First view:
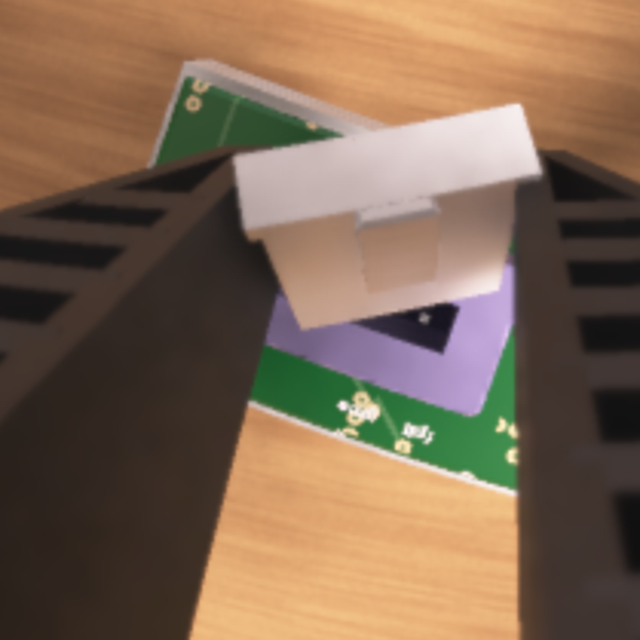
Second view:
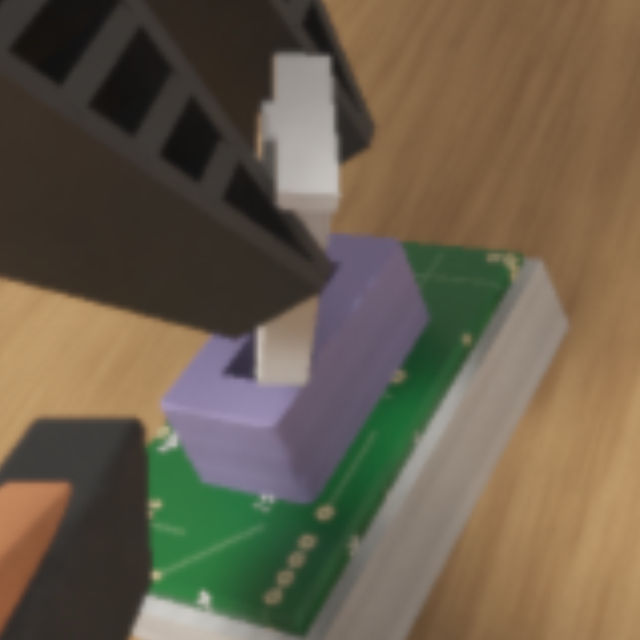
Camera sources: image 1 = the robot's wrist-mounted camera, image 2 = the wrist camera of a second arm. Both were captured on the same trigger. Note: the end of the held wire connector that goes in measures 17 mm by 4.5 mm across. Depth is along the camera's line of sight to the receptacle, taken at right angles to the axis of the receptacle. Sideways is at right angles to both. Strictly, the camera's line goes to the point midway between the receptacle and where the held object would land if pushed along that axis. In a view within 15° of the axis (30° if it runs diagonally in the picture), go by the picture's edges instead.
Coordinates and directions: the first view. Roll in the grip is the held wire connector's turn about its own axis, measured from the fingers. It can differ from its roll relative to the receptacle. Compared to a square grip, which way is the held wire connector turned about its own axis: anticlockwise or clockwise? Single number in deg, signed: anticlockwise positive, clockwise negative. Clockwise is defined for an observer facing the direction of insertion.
+15

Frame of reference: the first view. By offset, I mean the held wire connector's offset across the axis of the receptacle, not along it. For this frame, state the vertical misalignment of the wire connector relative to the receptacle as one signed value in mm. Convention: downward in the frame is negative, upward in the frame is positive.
+1.5 mm

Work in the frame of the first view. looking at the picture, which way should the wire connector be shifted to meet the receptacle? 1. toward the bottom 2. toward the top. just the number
1

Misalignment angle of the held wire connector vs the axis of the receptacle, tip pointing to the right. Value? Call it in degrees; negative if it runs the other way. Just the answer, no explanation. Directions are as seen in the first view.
-3

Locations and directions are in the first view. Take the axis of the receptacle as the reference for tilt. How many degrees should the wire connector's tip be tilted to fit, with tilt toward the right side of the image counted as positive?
3°

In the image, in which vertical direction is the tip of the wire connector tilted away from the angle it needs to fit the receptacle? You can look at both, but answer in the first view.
Down

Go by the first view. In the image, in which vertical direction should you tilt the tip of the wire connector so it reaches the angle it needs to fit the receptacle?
Up

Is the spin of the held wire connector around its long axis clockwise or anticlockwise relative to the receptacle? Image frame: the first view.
Anticlockwise

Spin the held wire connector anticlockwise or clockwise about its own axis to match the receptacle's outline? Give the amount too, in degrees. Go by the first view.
Clockwise, 32°

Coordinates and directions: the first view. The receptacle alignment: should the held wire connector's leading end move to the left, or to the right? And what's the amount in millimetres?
Left, 3.4 mm

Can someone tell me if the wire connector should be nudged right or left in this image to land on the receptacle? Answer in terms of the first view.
It should be nudged left.

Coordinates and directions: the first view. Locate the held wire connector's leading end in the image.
[394, 287]

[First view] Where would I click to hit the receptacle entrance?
[359, 298]

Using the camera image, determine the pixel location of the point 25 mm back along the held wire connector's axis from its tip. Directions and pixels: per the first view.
[386, 169]

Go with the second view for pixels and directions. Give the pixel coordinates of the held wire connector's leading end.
[280, 318]

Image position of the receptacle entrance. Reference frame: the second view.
[283, 317]

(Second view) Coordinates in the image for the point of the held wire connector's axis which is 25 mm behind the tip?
[304, 124]

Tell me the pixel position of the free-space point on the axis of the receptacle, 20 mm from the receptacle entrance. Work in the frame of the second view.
[210, 162]

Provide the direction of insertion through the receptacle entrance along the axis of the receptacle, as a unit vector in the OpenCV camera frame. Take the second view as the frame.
[0.27, 0.80, 0.53]

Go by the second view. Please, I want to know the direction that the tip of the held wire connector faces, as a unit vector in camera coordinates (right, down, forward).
[-0.17, 0.76, 0.63]

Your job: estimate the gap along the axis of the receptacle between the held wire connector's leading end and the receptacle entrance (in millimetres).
2.8 mm

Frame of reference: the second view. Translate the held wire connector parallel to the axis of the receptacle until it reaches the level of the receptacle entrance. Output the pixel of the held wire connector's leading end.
[290, 338]

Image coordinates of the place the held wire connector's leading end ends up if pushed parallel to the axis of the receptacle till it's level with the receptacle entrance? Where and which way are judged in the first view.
[397, 282]
